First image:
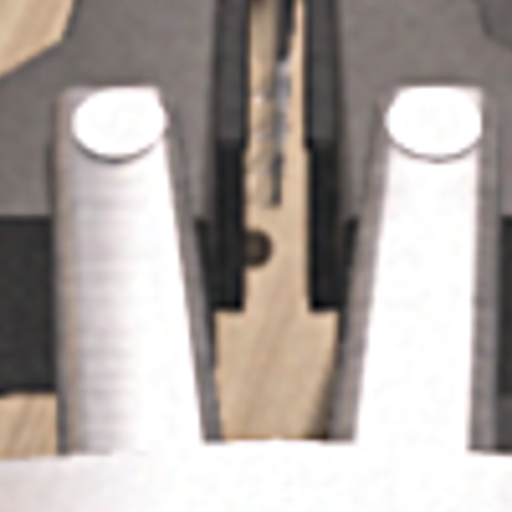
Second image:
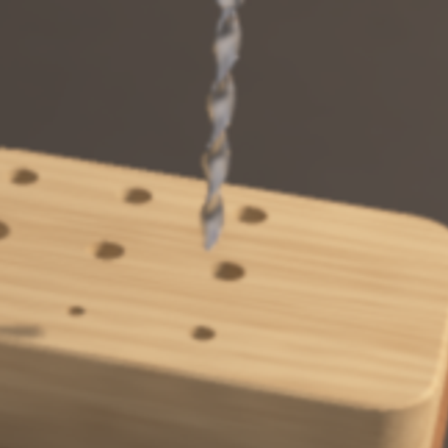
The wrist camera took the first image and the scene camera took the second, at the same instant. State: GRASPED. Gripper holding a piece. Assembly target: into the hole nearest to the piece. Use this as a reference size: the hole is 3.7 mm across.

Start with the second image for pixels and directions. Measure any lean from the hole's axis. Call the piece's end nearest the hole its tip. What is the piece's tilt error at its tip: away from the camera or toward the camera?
The tip is off by 2° away from the camera.

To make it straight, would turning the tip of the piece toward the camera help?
Yes

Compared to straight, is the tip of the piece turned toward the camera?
No

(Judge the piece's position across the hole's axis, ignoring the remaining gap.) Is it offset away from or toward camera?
Toward

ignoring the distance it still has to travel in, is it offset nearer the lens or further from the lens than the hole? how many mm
nearer the lens, 1 mm

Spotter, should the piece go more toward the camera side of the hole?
No
